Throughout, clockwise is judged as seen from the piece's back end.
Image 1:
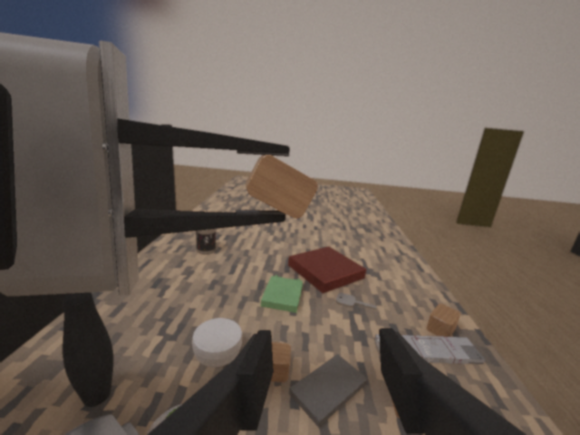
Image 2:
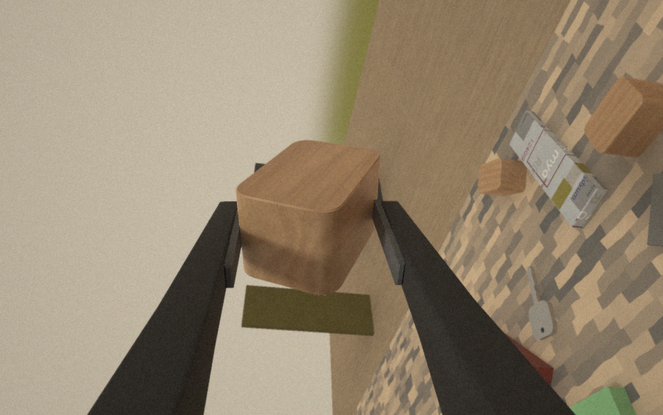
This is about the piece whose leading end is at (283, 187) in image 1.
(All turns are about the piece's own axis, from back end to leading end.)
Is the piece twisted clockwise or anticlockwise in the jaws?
anticlockwise
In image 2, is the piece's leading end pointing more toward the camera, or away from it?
toward
